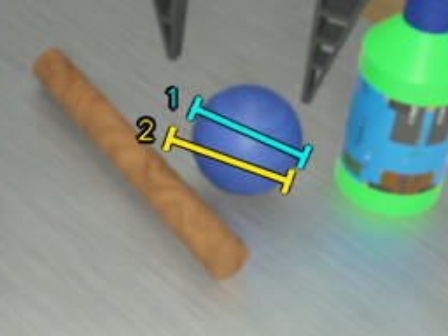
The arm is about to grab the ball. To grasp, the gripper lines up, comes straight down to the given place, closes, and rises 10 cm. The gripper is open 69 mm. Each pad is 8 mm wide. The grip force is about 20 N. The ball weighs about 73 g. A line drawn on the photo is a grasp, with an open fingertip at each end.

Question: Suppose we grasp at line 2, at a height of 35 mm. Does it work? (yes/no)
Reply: no
